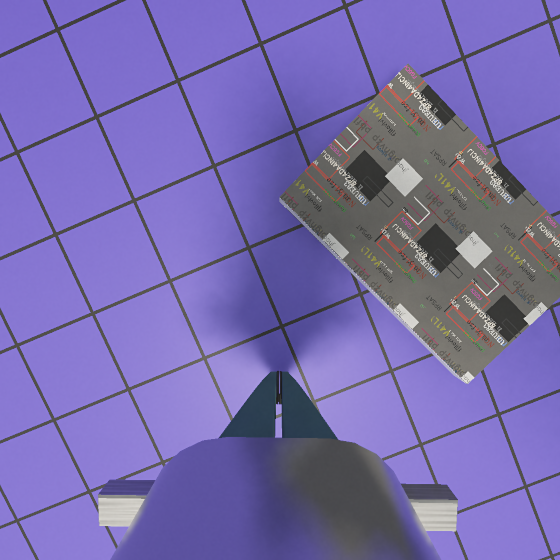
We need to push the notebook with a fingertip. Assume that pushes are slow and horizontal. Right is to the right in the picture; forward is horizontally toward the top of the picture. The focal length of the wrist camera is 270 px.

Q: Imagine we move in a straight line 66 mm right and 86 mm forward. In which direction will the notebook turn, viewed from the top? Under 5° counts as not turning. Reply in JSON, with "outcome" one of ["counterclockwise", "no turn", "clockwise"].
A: {"outcome": "clockwise"}

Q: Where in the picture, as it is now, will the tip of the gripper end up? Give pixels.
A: [395, 227]

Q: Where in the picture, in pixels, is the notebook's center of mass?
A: [432, 231]
